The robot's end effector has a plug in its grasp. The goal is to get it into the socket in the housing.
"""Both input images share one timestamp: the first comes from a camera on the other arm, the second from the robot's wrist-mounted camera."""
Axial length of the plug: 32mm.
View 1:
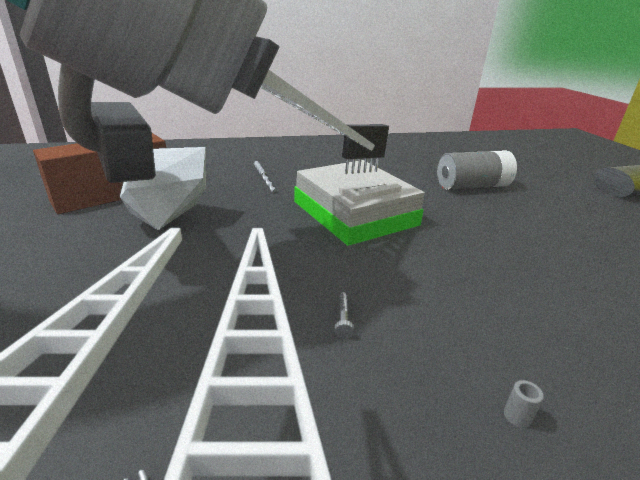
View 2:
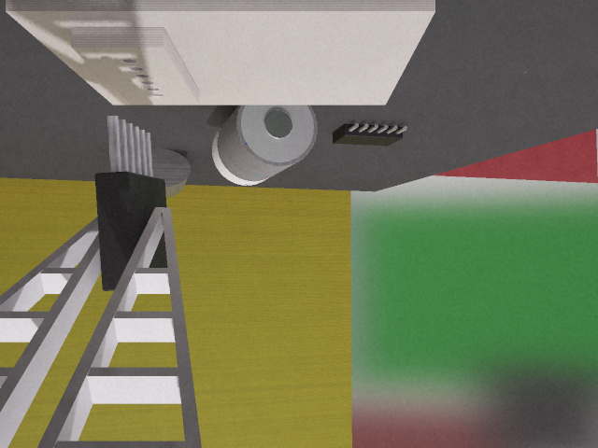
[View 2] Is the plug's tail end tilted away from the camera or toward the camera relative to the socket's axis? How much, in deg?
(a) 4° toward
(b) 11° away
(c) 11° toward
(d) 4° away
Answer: d

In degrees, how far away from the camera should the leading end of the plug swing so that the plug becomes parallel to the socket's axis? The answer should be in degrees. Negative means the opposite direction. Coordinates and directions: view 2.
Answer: +4

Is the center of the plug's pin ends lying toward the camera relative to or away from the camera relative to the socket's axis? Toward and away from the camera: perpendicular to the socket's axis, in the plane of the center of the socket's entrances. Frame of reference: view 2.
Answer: Toward

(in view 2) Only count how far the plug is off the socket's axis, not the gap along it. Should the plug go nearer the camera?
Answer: No

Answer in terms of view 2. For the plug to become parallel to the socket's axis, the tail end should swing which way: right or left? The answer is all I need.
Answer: Left

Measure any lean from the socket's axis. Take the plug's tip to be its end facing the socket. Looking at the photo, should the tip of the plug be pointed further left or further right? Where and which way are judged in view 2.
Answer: It should be pointed further right.

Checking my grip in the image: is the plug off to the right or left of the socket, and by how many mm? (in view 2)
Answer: Left, 2.8 mm

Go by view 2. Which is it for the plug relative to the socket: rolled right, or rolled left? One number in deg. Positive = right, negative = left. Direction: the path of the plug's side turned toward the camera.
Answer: 0

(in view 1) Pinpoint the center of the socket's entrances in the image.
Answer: (370, 186)

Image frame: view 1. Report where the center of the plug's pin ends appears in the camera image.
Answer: (361, 172)

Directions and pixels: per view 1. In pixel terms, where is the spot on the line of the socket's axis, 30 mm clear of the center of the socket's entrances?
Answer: (375, 145)

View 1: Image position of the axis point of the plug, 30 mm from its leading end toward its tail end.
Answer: (367, 128)

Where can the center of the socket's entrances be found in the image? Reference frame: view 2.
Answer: (144, 80)

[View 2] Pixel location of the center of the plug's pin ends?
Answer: (130, 125)

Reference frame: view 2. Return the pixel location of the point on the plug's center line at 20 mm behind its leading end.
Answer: (137, 222)

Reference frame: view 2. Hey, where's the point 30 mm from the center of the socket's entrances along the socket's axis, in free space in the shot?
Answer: (142, 214)

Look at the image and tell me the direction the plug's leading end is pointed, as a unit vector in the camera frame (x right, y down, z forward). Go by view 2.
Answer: [-0.06, -1.00, -0.02]

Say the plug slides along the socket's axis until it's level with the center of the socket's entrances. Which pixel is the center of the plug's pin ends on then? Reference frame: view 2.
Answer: (131, 66)

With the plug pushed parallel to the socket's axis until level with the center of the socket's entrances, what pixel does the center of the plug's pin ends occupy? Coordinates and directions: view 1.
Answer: (359, 189)

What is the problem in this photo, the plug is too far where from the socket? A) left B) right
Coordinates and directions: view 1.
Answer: A

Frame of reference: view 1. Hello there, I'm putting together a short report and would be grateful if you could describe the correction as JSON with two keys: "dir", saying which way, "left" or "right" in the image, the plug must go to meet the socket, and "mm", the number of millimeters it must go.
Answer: {"dir": "right", "mm": 7.7}
